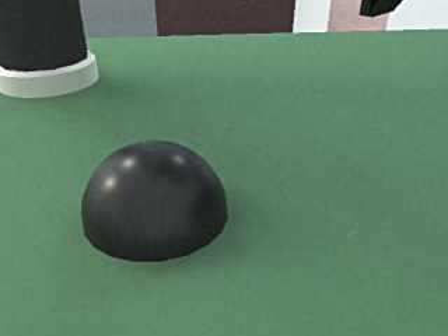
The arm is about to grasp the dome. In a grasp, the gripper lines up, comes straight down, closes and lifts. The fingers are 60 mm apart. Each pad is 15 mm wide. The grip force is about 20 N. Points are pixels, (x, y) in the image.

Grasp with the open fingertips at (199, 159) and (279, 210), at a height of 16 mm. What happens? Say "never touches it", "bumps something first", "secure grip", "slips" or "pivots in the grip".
bumps something first
